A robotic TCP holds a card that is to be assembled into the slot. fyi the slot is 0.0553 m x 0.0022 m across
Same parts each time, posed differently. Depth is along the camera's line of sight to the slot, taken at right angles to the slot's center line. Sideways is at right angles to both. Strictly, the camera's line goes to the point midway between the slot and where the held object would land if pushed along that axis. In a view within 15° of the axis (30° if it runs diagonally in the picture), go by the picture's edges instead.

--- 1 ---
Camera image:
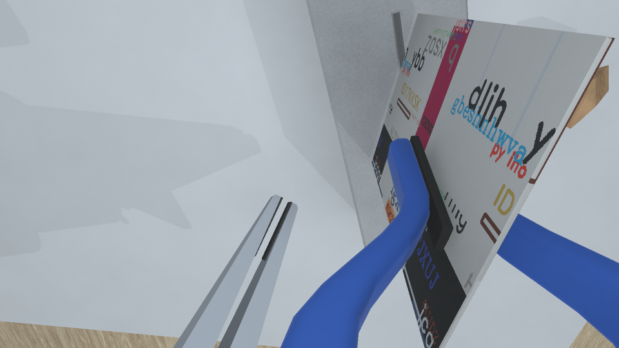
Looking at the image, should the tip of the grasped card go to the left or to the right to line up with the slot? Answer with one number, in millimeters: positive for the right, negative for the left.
5
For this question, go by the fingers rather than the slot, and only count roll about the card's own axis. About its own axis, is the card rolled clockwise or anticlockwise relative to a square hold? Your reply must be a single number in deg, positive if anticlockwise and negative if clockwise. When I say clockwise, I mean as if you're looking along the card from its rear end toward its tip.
-12
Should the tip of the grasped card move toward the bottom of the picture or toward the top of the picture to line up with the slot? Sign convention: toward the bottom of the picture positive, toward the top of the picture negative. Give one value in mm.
0
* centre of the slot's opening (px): (407, 94)

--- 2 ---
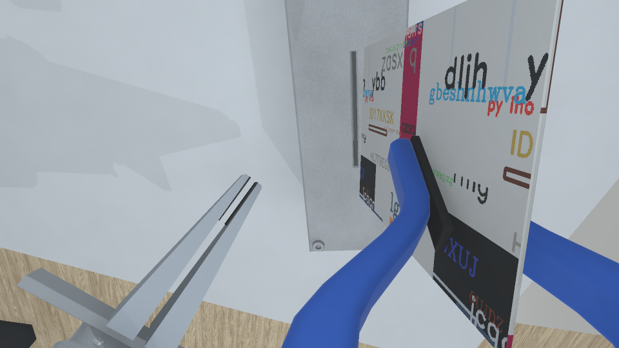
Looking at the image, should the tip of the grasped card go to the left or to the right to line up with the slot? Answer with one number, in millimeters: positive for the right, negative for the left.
-2
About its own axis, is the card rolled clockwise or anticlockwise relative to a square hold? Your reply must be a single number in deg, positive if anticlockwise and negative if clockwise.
0
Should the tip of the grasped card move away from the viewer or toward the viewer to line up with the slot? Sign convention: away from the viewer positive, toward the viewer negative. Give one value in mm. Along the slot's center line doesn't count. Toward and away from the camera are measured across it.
7
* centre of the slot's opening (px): (354, 113)

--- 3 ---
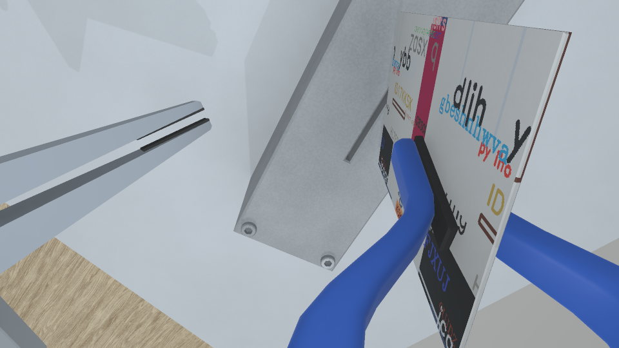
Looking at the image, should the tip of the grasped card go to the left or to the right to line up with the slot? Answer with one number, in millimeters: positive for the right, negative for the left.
0
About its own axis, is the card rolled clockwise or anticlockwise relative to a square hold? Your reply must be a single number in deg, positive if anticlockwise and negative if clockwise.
-2
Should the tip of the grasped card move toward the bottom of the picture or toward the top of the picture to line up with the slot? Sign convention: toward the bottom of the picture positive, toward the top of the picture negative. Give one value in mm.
3
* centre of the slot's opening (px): (385, 100)

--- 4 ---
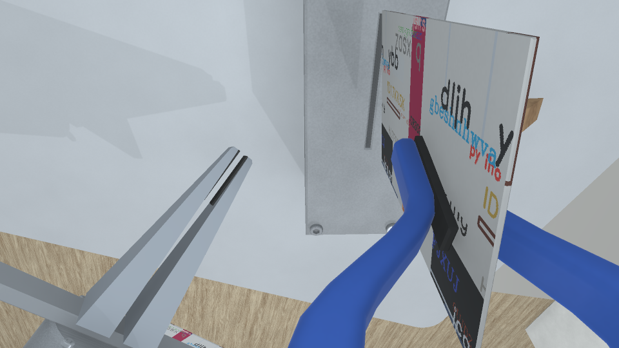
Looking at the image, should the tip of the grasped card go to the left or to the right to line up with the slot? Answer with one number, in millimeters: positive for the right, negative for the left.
-2
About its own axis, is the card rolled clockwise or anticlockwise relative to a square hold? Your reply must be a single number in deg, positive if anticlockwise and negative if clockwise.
5
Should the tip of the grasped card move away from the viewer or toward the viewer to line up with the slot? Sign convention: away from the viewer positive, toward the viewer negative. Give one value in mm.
4
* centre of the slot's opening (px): (374, 88)

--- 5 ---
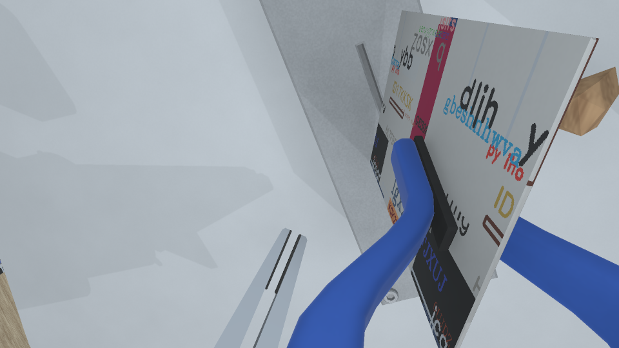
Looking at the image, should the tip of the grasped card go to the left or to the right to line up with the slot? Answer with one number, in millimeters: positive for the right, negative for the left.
1
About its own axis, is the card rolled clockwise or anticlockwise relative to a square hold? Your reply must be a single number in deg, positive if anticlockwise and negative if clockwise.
-7
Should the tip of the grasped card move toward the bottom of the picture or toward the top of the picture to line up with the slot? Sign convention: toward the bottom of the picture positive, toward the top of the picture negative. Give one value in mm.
9
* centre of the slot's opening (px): (384, 117)

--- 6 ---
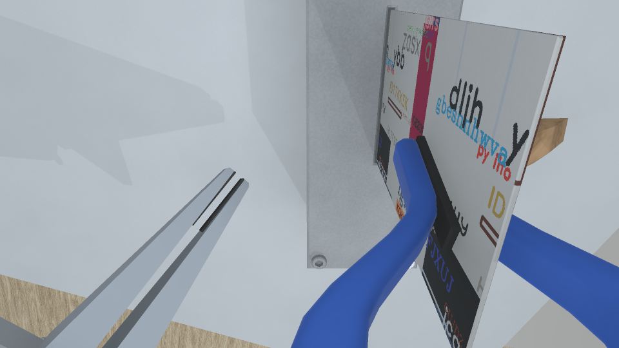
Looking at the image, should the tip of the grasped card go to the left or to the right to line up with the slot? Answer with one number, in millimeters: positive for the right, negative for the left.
0
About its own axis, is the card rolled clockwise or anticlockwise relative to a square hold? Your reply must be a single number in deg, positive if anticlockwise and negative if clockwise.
0
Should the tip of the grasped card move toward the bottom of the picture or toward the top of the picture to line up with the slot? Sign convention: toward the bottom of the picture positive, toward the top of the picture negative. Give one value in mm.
0
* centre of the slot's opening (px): (384, 93)

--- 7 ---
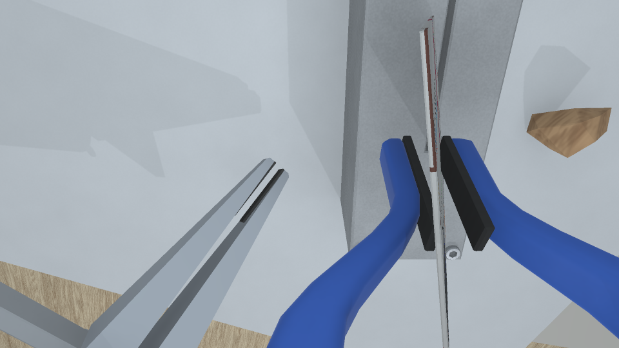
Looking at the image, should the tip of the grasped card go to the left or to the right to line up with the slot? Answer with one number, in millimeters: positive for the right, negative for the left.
1
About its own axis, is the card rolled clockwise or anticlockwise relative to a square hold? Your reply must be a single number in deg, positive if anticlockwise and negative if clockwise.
12
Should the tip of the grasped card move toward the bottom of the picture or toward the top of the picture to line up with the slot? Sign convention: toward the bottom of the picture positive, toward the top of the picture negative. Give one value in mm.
-6
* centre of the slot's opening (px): (440, 78)

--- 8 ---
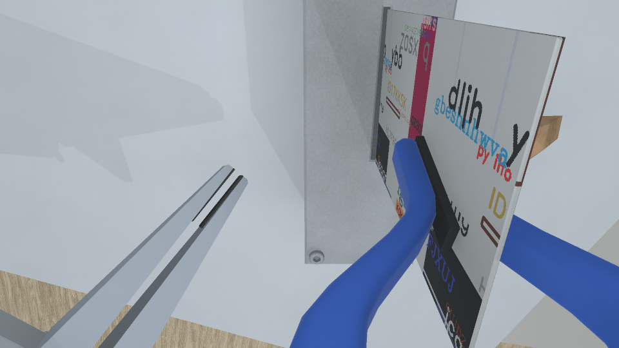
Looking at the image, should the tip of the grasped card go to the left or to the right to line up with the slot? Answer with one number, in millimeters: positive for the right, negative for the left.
0
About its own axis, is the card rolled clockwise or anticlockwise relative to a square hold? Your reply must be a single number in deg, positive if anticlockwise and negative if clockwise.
1
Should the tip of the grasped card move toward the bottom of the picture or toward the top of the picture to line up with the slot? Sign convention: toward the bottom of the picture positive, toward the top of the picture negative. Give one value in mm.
0
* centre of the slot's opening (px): (379, 91)
